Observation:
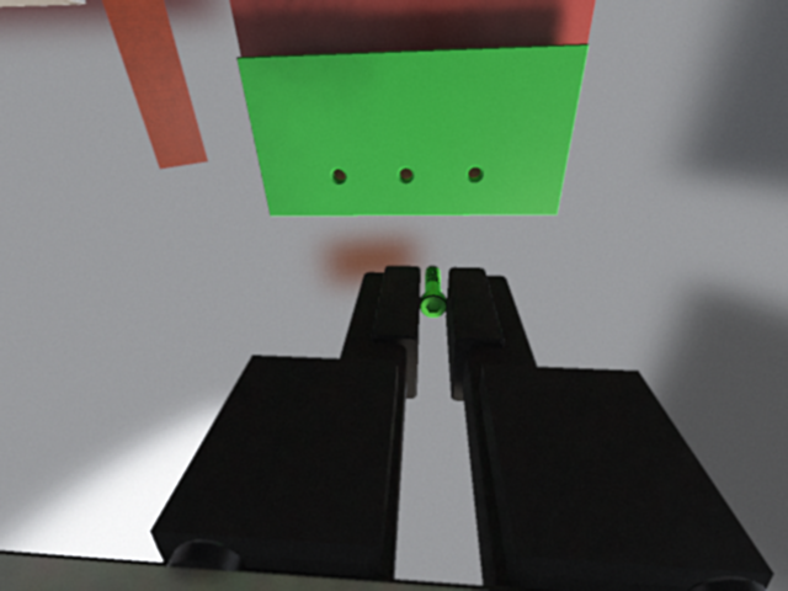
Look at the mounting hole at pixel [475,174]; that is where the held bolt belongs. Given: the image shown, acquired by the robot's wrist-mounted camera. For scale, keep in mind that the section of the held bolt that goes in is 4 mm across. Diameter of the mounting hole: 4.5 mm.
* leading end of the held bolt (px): (432, 271)
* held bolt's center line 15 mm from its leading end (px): (433, 300)
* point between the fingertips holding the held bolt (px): (433, 293)
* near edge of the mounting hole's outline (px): (474, 167)
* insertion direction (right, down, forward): [0.07, -0.55, 0.83]
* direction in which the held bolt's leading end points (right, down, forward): [0.07, -0.50, 0.86]
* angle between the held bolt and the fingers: 0°
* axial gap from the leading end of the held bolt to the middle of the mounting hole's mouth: 38.8 mm
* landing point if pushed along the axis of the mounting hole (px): (432, 214)
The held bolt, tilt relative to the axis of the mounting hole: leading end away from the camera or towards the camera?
away
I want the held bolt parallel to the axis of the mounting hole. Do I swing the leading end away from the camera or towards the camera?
towards
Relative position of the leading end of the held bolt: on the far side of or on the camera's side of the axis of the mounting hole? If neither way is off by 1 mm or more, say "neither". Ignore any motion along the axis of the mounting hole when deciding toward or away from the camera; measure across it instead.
far side
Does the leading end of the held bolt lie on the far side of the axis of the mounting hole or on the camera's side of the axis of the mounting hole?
far side
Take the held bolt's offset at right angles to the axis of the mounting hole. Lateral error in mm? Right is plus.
-15.3 mm
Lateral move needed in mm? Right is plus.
15.3 mm
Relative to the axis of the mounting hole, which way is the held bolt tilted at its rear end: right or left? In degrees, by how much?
right, 1°
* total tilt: 3°
